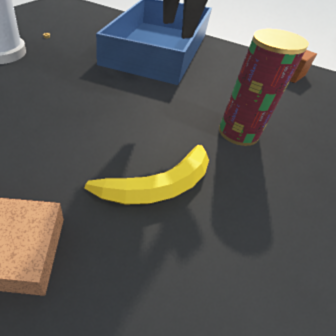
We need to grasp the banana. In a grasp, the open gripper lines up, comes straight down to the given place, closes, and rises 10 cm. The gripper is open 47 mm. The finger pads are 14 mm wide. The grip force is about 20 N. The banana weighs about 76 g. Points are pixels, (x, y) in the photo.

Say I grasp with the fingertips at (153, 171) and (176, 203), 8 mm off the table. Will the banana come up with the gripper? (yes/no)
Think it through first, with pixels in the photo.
Way in: clear.
The fingers overlap it by 18 mm from their tips.
Width at the pads: 31 mm
Once gripped, the pads press on it head-on.
Weight: about 76 g
Center of mass: (161, 180), 9 mm horizontally from the middle of where it's gripped
The pads can hold that.
Answer: yes
